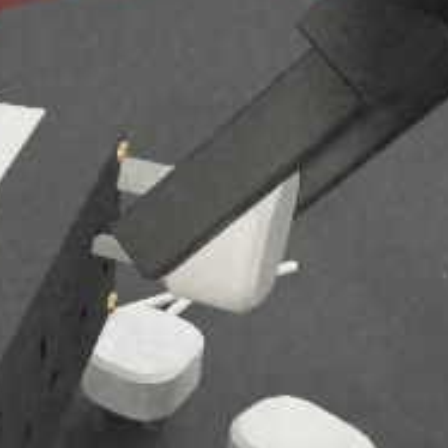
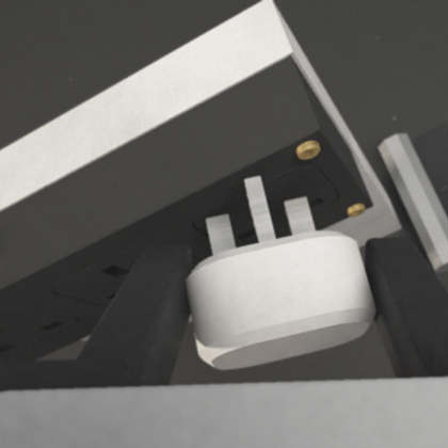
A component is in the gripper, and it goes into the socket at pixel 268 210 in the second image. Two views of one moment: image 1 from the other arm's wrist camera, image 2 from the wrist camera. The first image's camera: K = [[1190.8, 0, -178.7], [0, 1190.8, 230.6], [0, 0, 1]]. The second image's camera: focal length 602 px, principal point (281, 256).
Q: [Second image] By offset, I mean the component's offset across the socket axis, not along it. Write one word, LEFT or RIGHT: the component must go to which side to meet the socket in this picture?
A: RIGHT
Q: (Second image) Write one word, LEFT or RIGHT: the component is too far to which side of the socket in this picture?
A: LEFT
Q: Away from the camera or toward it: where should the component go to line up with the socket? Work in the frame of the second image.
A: Away from it
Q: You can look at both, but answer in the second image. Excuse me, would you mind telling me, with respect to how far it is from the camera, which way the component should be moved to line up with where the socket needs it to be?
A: Farther from the camera
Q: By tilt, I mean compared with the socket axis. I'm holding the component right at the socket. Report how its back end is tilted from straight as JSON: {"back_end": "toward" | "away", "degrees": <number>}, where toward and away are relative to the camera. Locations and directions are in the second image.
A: {"back_end": "away", "degrees": 2}
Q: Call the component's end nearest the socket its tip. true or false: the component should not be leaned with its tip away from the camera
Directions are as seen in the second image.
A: false
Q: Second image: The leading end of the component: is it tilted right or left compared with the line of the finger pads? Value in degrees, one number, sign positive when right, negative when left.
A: -11
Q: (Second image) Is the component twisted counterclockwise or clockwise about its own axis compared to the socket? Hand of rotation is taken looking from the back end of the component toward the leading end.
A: clockwise
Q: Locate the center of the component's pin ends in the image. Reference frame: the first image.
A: (114, 200)
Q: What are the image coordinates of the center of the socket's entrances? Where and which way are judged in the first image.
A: (95, 264)
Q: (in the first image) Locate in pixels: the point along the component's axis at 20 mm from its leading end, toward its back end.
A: (191, 218)
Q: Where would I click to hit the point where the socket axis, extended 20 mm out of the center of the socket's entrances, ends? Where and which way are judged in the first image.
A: (171, 278)
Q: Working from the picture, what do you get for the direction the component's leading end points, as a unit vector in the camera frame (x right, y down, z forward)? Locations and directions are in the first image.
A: [-0.86, -0.23, 0.46]
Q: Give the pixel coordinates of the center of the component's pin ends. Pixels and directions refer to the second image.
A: (254, 195)
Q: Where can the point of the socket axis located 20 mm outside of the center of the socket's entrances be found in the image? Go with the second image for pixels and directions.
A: (290, 271)
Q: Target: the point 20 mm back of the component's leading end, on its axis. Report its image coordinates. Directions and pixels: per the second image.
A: (271, 265)
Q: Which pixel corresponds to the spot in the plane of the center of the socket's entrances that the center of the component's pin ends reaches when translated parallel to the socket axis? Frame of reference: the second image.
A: (250, 184)
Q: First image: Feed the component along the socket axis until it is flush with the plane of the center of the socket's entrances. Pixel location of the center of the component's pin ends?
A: (102, 198)
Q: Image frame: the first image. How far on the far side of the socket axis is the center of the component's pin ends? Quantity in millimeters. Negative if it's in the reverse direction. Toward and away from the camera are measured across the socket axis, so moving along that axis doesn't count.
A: -8
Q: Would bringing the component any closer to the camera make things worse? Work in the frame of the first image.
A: Yes
